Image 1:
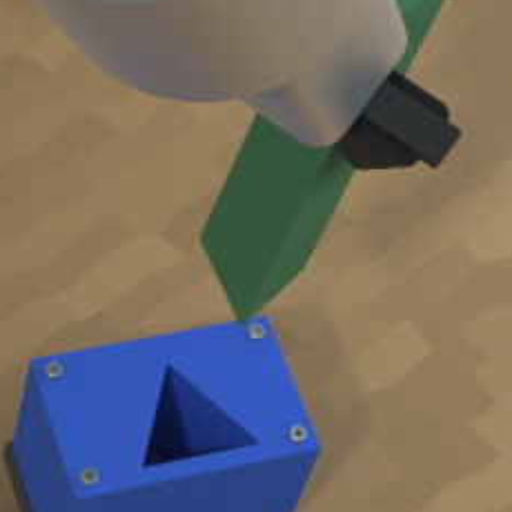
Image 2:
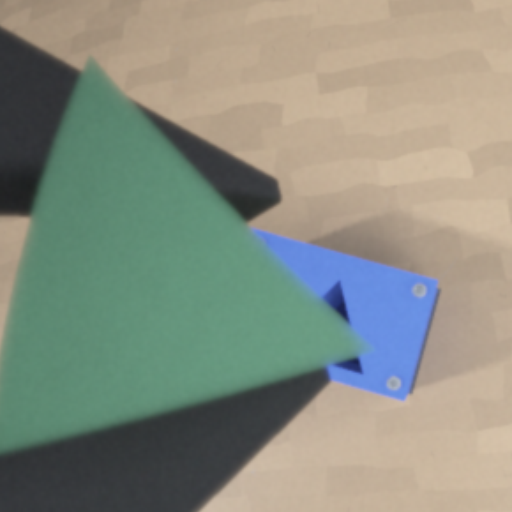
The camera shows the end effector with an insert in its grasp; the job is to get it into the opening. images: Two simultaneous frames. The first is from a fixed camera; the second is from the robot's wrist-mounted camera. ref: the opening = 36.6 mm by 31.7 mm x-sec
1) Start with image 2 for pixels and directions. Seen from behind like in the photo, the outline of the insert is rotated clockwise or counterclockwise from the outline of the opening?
counterclockwise
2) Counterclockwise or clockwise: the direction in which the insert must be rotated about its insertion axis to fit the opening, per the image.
clockwise
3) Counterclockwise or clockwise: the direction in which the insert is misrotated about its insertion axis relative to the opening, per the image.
counterclockwise
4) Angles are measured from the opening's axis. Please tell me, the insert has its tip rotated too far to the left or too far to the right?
Too far to the left.
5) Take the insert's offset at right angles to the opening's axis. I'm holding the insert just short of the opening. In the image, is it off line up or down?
up
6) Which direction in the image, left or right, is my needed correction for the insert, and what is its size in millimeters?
Left, 5.8 mm
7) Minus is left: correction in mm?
-5.8 mm
